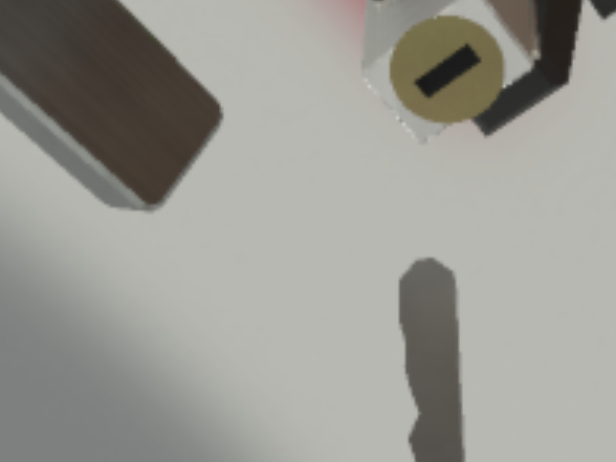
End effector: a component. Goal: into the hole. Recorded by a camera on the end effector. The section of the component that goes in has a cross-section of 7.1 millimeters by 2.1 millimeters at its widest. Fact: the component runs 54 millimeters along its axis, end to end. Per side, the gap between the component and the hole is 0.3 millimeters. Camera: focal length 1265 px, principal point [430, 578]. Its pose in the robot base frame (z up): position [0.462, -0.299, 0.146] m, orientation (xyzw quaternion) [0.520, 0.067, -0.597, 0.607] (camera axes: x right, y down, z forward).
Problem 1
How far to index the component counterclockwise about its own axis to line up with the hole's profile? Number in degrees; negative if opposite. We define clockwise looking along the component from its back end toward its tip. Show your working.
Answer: Across its tip, its midline runs from [417, 265] to [434, 263]
Matched to the hole, that would run from [419, 268] to [432, 260]
So it's rolled about 27° clockwise
So: 27
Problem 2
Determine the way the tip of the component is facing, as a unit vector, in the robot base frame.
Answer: [-0.97, -0.12, -0.23]
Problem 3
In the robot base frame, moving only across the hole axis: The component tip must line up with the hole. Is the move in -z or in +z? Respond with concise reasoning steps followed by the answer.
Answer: Move right ≈ 2.6 mm, along [0.28, -0.65, -0.71]
Move away from the camera ≈ -23.3 mm, along [0.07, -0.72, 0.69]
z: 2.6 × -0.71 + -23.3 × 0.69 = -17.9 mm
So: -z
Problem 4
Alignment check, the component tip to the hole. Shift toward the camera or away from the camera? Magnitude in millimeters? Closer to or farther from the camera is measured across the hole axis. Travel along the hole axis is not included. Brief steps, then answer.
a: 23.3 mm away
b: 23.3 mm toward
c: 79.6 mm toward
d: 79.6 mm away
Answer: Tip at [426, 264], hole at [447, 71]
Gap along the axis ≈ 4.6 mm
Pushed straight in, it lands at [426, 241]
Its miss has a component of 169.8 px away from the camera
Scale that way ≈ 7.28 px/mm
Offset = 169.8 / 7.28 = 23.3 mm
So: b
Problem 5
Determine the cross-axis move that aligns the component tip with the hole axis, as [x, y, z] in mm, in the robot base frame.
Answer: [-0.9, 15.1, -17.9]
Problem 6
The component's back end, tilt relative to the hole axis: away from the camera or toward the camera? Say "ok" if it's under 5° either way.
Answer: Away
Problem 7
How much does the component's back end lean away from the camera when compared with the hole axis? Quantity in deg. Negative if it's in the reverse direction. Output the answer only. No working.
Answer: 8
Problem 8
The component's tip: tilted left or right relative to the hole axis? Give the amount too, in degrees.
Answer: Left, 1°
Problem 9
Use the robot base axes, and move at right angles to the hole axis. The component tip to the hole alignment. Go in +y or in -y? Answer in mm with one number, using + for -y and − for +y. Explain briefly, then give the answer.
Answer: Move right ≈ 2.6 mm, along [0.28, -0.65, -0.71]
Move away from the camera ≈ -23.3 mm, along [0.07, -0.72, 0.69]
y: 2.6 × -0.65 + -23.3 × -0.72 = 15.1 mm
So: -15.1
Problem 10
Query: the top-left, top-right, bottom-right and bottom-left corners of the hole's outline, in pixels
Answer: [413, 81], [467, 42], [481, 60], [427, 99]
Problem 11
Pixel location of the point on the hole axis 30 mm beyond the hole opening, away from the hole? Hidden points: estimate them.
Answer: [449, 234]
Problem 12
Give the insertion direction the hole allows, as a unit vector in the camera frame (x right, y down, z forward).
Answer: [0.00, -0.78, 0.62]
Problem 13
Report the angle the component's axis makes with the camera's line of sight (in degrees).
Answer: 46°
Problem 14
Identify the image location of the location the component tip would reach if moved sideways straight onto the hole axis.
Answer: [447, 93]
